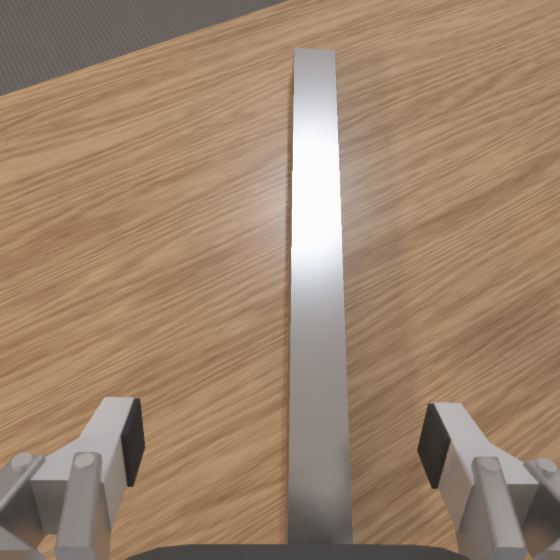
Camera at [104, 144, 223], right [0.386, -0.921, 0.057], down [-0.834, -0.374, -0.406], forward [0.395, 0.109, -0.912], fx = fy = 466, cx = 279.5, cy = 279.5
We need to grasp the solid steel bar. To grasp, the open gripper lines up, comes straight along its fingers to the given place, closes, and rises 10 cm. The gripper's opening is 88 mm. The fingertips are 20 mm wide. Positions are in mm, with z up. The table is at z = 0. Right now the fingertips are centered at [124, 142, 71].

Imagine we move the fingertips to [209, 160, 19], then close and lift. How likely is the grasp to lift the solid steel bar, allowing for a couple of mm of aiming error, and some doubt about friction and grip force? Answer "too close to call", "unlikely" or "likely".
too close to call

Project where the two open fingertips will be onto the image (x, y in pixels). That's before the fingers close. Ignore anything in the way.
[219, 254] and [397, 260]

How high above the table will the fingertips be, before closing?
19 mm
